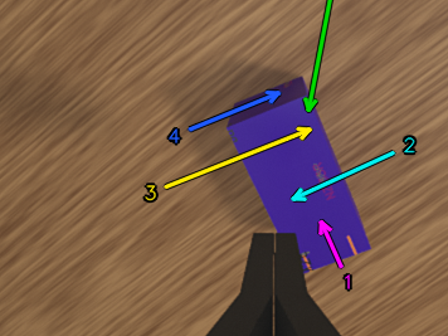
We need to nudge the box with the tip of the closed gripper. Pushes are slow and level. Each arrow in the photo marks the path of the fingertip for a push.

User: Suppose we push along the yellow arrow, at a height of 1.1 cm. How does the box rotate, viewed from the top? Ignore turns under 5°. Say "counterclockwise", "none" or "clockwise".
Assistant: clockwise
